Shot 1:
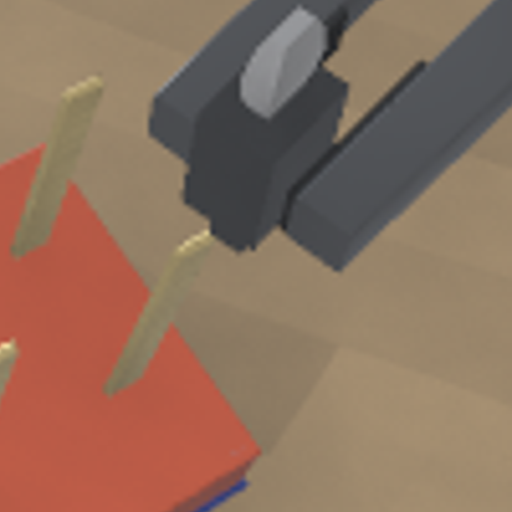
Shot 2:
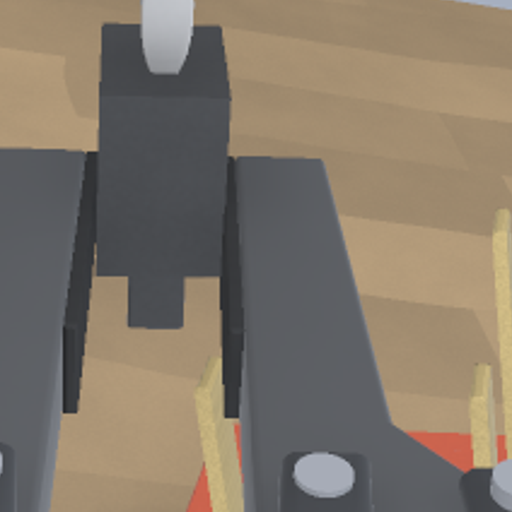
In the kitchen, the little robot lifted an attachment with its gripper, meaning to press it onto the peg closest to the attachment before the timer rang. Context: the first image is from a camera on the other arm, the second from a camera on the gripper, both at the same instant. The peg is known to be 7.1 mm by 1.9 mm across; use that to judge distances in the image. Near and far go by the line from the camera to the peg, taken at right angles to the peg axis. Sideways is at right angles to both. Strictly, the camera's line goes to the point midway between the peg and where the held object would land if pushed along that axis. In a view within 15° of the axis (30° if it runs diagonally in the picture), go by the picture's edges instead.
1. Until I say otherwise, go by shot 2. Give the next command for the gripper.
Tilt the attachment's tail end 10° left and 3° away from the camera, pivoting on its leading end. Twist it 16° clockwise, as seen from its tail end. Shift the attachment 4.9 mm right and 1.9 mm away from the camera. Then slide it straight on.
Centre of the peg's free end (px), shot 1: (195, 243)
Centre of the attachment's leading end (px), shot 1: (245, 221)
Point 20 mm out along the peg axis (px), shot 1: (226, 185)
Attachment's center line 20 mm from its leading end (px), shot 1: (264, 142)
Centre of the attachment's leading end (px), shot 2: (154, 301)
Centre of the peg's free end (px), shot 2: (208, 372)
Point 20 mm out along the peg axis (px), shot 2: (185, 222)
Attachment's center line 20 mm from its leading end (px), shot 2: (160, 145)
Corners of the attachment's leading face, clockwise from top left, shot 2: (127, 274), (180, 275), (183, 330), (127, 330)
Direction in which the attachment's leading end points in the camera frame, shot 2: [-0.05, 0.91, 0.41]
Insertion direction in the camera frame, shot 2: [0.13, 0.92, 0.37]
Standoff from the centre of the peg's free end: 11.7 mm
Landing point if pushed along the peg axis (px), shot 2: (168, 388)
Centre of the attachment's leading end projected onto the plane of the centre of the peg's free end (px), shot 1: (227, 253)
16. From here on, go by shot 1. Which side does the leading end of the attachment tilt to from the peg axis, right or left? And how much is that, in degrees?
9° right
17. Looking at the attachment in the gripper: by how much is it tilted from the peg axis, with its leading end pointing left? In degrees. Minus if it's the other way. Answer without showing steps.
-9
